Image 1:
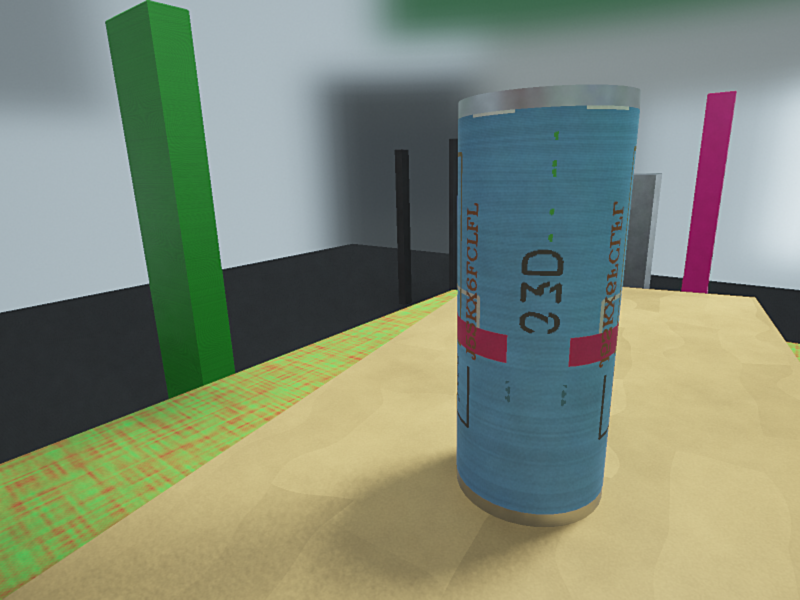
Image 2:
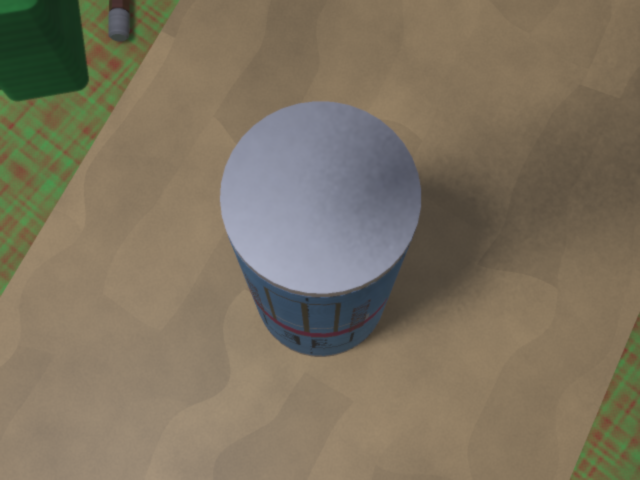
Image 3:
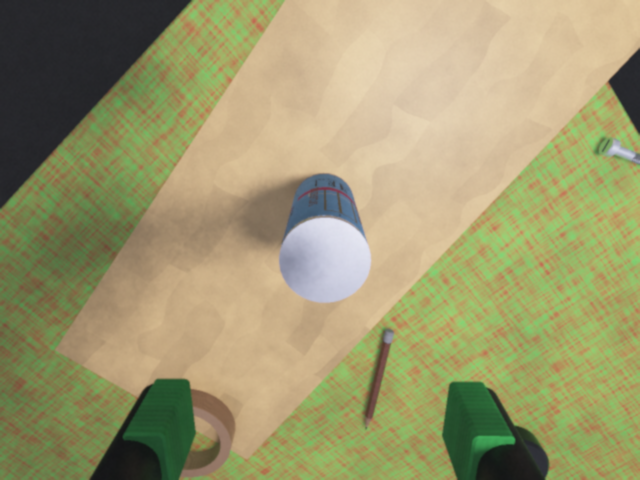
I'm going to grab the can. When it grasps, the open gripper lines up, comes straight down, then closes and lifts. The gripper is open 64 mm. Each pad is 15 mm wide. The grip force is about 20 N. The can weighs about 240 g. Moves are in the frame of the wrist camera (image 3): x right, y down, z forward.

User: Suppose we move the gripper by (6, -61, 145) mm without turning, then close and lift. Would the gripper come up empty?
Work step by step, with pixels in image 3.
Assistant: Open fingertips: (277, 210) and (382, 211)
Their height above the table: 112 mm
Way in: clear.
The fingers overlap it by 22 mm from their tips.
They only catch its edge, so the first finger pushes it aside.
Answer: Yes.

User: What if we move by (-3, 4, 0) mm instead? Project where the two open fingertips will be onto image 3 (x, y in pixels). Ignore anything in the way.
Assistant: (180, 422) and (431, 424)

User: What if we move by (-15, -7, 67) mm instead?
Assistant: (207, 326) and (360, 327)

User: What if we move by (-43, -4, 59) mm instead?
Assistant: (132, 337) and (292, 339)

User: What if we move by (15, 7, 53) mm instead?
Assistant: (275, 369) and (442, 371)

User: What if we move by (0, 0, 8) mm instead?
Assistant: (202, 395) and (436, 397)

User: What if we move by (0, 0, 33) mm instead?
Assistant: (222, 367) and (413, 369)

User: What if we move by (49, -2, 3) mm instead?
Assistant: (385, 393) and (630, 395)
